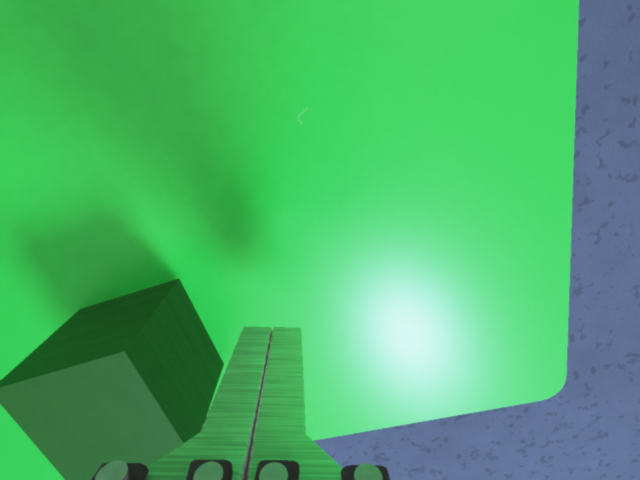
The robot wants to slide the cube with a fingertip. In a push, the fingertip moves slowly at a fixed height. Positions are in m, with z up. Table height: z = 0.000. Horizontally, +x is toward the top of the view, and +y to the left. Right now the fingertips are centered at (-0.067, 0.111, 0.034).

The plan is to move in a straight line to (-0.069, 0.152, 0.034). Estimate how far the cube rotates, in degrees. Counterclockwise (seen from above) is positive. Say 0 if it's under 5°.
11
